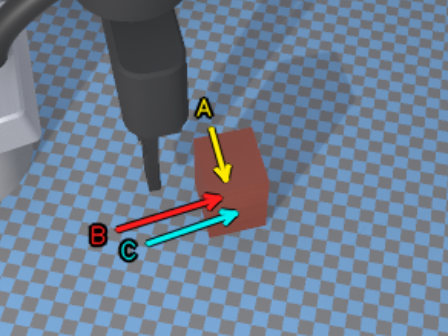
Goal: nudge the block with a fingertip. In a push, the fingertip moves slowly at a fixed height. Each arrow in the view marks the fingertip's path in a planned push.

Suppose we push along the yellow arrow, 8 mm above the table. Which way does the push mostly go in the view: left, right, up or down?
down

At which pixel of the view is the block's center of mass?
(230, 182)

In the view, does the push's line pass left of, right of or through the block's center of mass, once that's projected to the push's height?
Through it

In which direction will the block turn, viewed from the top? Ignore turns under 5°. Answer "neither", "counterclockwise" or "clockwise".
neither
